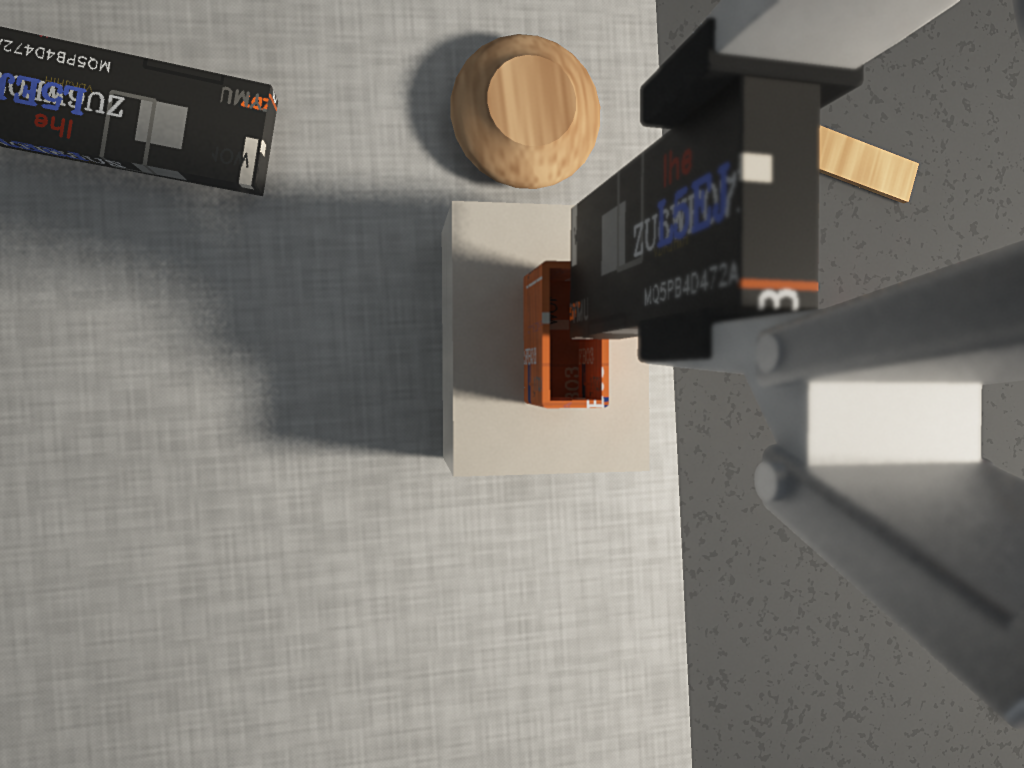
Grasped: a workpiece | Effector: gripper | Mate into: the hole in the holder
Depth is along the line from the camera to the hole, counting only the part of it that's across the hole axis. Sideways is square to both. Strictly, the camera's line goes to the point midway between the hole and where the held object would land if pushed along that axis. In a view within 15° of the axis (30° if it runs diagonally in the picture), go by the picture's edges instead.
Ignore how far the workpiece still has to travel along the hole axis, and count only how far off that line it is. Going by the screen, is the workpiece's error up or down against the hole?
The error is up on the screen.
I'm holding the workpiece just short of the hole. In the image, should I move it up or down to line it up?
down
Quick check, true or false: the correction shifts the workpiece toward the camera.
True
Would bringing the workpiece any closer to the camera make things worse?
No
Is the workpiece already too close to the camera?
No
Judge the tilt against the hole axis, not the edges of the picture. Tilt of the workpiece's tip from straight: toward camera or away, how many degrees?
Toward, 3°
